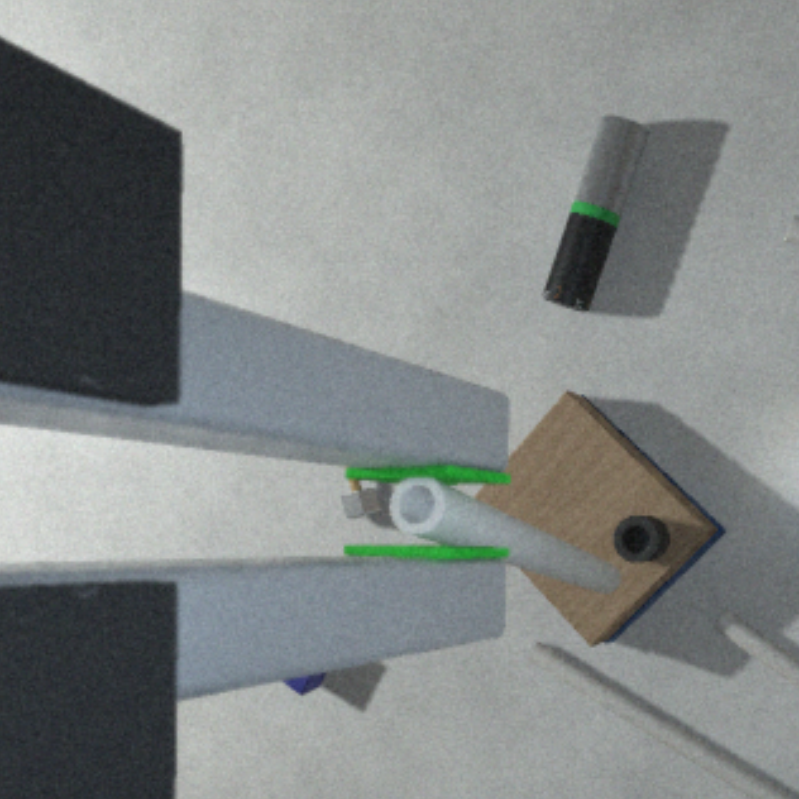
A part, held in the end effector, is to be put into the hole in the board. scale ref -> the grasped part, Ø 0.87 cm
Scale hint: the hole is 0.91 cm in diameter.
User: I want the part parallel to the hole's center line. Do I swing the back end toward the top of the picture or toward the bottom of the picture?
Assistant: down
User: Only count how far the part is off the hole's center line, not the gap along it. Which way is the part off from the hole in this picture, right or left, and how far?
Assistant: Right, 6.1 mm
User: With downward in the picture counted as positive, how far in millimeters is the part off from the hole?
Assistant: +9.5 mm
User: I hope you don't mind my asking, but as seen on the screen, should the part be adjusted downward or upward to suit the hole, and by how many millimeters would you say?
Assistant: Upward, 9.5 mm
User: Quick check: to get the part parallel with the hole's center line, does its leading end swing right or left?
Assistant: right
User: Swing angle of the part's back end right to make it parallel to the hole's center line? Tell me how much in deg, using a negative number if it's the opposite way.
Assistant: -5
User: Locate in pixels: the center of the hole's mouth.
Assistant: [635, 539]
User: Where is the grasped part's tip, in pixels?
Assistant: [605, 578]
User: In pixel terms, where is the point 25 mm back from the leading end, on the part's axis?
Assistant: [583, 569]
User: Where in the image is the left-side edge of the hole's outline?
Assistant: [622, 539]
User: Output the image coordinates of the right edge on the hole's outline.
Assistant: [649, 539]
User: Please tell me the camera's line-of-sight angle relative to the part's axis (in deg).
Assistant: 13°
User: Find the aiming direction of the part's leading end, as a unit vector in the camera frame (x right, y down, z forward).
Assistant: [0.35, 0.11, 0.93]
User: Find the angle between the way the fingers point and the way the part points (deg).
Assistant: 12°
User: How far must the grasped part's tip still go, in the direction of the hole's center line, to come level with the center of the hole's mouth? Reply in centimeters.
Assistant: Hard to tell at this size: about 4.00 to 7.00 cm. A closer look would help.
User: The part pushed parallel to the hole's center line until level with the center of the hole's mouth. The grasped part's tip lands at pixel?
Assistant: [653, 568]
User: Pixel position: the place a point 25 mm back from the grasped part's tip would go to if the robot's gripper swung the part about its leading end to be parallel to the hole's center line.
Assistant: [575, 584]
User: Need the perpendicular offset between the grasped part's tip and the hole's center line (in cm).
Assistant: 1.13 cm
